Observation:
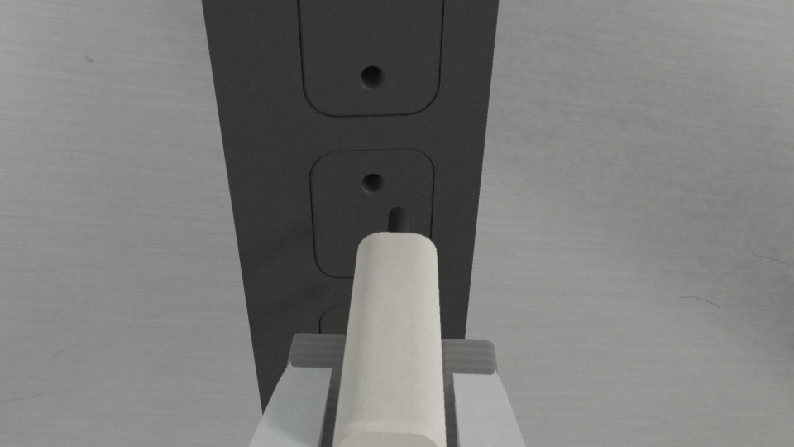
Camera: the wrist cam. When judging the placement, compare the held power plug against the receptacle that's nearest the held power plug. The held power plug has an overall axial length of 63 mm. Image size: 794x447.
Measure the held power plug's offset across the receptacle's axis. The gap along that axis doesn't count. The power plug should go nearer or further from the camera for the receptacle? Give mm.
Nearer, 1 mm.

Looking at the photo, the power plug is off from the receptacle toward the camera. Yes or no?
No

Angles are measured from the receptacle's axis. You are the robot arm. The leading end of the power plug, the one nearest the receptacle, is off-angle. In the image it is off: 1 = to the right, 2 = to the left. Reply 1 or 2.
1

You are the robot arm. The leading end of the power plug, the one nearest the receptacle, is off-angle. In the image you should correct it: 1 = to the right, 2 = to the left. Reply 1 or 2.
2

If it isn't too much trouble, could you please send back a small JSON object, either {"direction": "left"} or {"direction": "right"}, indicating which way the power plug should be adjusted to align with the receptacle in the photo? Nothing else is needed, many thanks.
{"direction": "left"}

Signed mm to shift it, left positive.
4 mm
